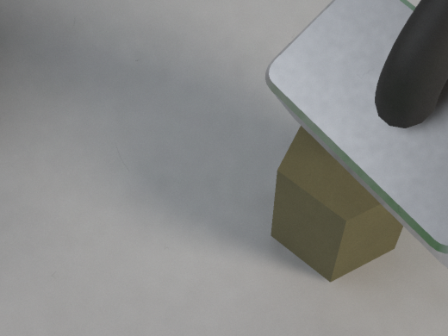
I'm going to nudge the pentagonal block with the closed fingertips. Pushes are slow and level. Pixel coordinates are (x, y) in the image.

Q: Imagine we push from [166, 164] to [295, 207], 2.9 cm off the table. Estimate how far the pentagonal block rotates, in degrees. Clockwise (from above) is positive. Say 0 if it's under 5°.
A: -25
